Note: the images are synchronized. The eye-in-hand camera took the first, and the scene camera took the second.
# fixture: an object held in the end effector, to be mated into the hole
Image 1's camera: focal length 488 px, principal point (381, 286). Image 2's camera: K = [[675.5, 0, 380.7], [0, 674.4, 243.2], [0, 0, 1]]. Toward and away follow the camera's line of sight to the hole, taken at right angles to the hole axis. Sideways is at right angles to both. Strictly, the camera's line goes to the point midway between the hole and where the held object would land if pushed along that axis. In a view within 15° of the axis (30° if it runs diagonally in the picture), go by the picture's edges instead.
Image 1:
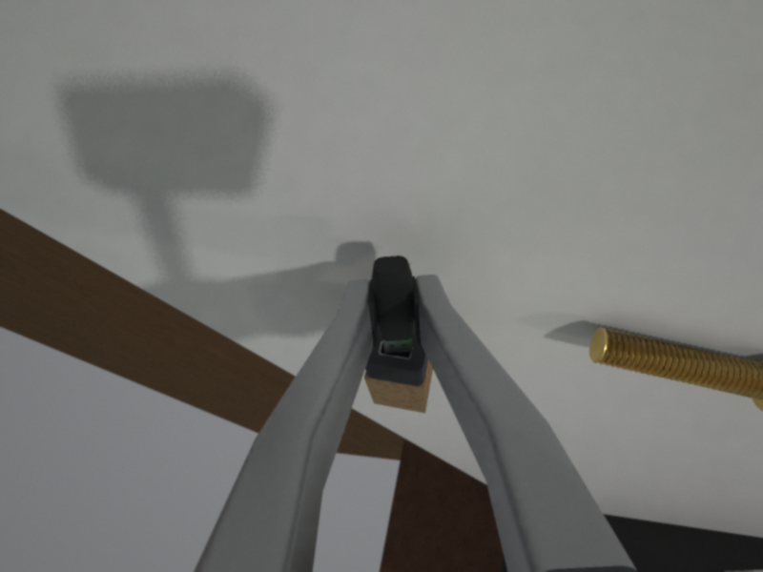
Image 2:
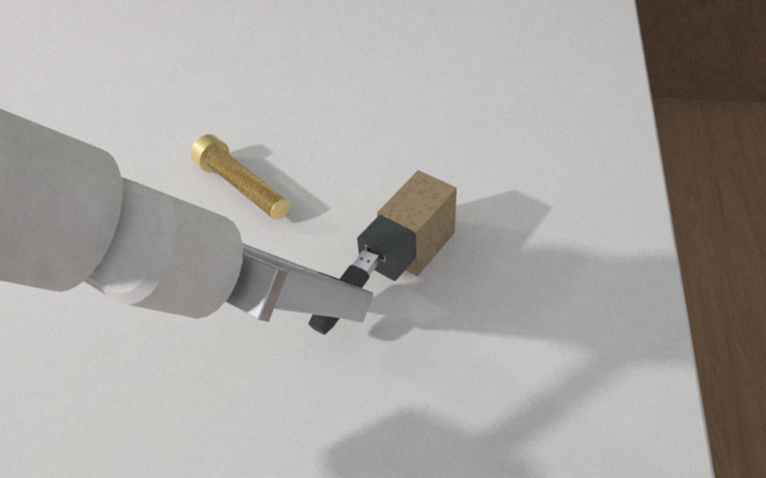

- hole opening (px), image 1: (395, 350)
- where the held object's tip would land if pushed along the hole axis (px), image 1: (398, 349)
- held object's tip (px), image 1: (398, 347)
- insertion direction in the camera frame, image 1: [0.09, 0.49, 0.87]
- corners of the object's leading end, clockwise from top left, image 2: (362, 249), (378, 255), (381, 260), (365, 254)
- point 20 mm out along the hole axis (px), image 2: (353, 276)
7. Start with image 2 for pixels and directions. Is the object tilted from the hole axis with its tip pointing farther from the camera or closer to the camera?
closer
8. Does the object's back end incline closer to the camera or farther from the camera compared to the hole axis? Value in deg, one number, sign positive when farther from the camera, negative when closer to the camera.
8
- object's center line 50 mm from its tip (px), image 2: (320, 324)
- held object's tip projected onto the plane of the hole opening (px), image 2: (373, 253)
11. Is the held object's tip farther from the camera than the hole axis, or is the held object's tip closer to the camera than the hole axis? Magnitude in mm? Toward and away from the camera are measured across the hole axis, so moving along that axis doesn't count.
farther, 1 mm
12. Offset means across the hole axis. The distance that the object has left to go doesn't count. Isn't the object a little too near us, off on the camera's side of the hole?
No
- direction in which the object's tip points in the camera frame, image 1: [0.07, 0.63, 0.77]
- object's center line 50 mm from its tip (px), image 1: (391, 270)
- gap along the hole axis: 2 mm
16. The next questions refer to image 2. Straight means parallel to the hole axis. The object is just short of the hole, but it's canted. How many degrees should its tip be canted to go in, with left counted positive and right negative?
-6°
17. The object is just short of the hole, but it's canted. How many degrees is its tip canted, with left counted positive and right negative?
+6°
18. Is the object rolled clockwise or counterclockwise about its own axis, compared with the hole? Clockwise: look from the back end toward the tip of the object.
counterclockwise
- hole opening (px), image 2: (375, 253)
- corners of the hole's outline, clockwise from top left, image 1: (382, 342), (411, 346), (409, 358), (380, 353)
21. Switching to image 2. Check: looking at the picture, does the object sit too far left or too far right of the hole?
Too far left
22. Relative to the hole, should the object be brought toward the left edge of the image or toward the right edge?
It should be brought toward the right edge.
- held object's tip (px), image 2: (372, 254)
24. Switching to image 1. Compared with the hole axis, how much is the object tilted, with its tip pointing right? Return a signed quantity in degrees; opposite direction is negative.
-2
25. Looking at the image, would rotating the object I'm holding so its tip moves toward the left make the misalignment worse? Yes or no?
Yes
